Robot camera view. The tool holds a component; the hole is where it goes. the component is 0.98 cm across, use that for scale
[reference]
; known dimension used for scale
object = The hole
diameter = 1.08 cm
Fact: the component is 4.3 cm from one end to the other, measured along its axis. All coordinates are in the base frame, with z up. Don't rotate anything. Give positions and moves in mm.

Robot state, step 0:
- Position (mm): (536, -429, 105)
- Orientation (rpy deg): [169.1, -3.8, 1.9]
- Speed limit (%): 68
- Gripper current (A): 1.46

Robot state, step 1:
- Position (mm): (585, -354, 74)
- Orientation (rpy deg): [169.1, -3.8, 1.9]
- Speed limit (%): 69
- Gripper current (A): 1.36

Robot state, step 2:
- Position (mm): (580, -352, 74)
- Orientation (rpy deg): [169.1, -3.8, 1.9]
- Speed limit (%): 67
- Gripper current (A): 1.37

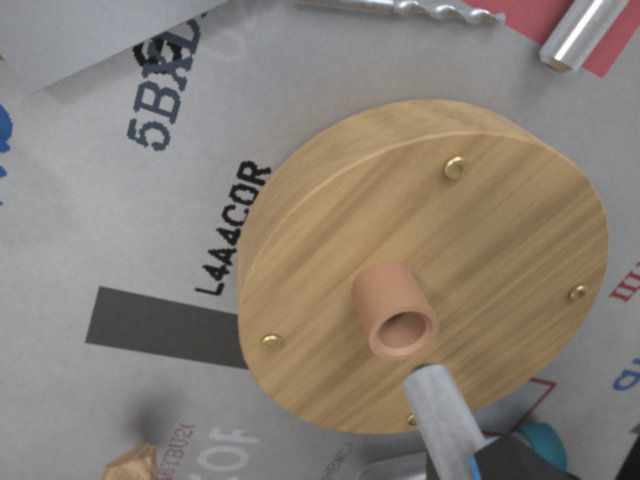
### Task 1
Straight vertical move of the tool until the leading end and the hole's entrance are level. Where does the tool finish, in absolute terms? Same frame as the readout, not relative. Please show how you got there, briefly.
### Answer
Now at (580, -352, 74)
Move by (0, 0, -11)
x: 580 + 0 = 580
y: -352 + 0 = -352
z: 74 - 11 = 63
Answer: (580, -352, 63)
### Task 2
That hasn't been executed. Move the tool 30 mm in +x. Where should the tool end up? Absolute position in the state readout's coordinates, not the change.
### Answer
(610, -352, 74)
